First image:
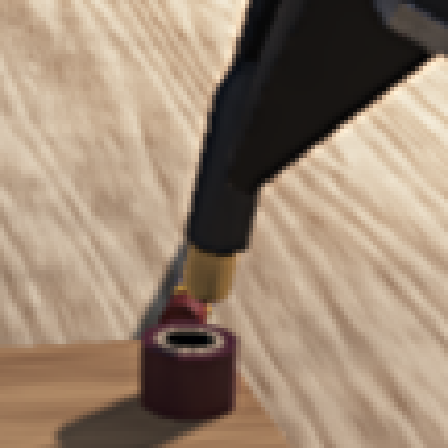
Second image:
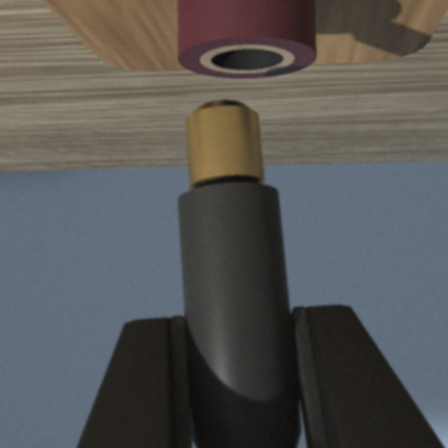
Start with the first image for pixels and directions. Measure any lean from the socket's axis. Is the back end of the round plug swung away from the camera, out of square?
No
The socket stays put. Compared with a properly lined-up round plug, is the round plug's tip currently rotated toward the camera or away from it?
The tip is rotated 2° away from the camera.
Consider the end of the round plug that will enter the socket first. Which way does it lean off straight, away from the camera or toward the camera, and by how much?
Away from the camera, 2°
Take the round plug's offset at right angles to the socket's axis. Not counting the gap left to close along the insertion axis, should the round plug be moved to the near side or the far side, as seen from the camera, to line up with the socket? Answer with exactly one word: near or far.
near
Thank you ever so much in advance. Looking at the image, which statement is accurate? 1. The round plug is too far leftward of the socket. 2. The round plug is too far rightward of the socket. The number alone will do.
2
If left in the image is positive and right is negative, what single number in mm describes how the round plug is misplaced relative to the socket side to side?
-3.0 mm
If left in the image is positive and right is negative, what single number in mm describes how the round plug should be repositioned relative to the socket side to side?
+3.0 mm
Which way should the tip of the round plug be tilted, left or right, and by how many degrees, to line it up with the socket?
Right, 9 degrees
